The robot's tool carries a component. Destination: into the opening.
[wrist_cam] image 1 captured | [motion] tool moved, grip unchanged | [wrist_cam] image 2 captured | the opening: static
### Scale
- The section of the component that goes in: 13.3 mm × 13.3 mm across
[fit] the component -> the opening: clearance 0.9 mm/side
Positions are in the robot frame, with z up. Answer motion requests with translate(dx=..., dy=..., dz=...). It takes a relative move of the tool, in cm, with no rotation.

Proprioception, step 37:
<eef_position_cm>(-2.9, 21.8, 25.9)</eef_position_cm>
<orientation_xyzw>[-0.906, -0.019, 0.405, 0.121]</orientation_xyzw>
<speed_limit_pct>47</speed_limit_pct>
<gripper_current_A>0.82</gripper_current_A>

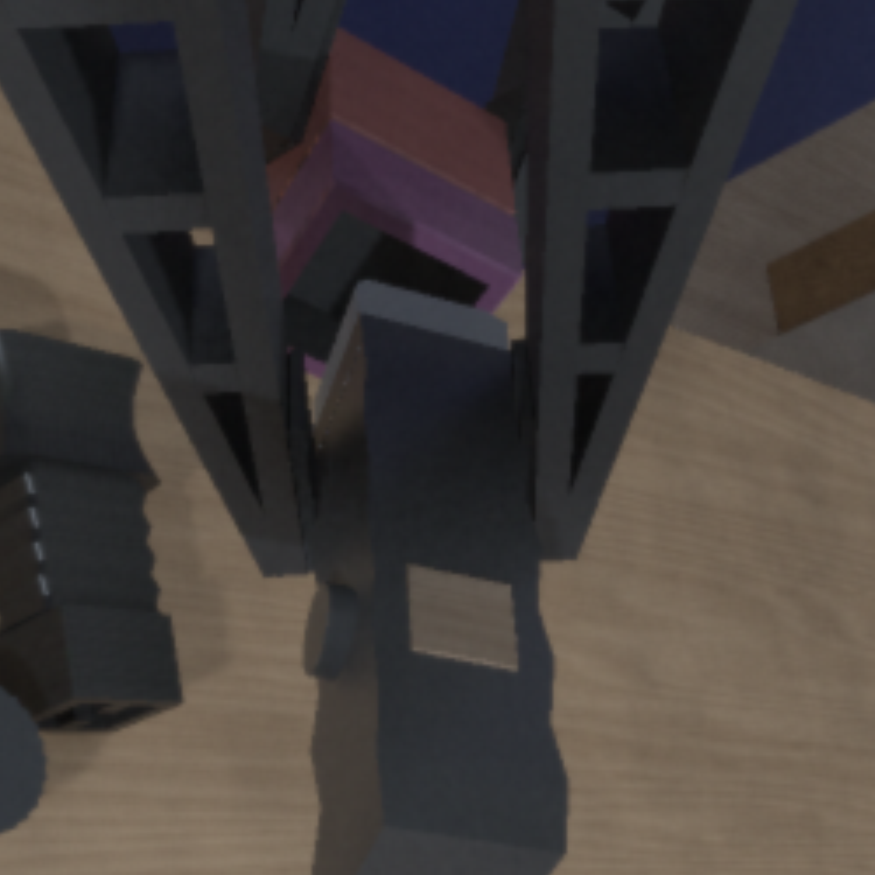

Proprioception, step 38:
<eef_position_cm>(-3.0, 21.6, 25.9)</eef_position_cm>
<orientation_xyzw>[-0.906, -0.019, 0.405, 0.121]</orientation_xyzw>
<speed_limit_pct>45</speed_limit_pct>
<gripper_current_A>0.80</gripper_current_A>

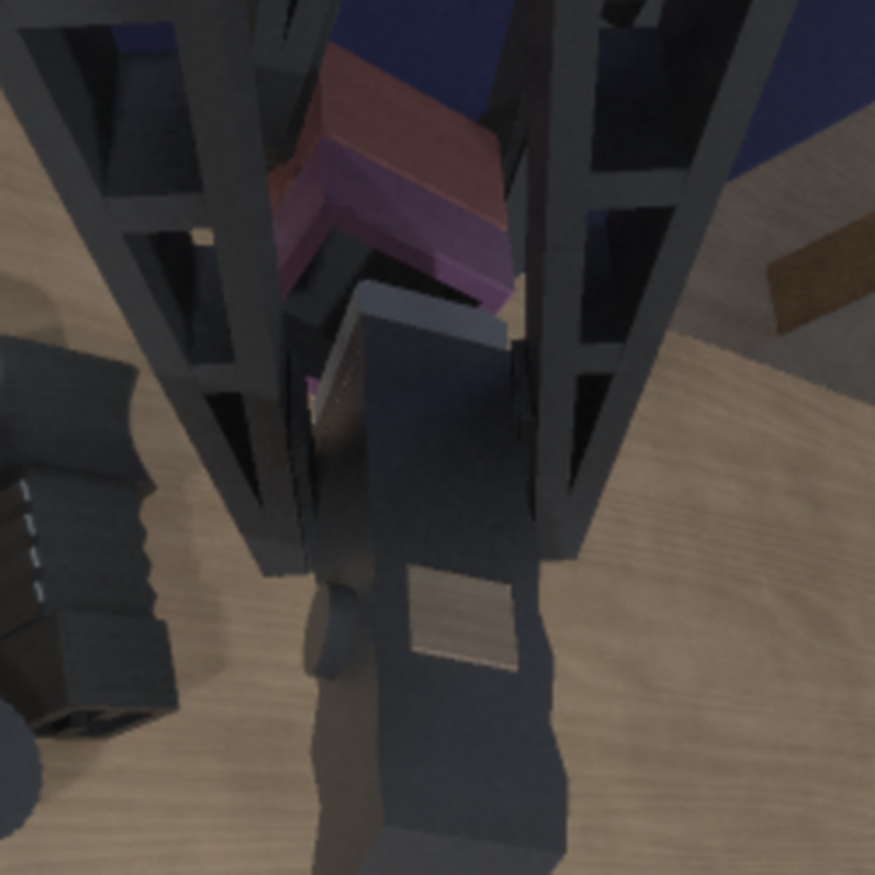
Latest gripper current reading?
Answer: 0.80 A
